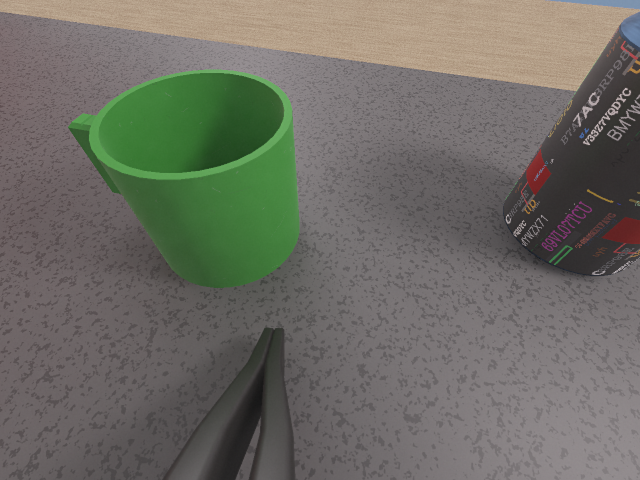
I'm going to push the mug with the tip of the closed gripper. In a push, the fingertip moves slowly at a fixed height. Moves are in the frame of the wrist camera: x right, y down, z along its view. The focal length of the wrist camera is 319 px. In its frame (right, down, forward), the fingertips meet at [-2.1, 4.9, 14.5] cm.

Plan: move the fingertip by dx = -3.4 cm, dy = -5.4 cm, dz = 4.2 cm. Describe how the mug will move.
It slides along with almost no turn.

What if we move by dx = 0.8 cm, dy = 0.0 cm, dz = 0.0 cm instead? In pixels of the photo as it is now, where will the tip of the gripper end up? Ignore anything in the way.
[292, 348]

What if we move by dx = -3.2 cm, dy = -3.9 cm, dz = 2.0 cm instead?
[216, 260]
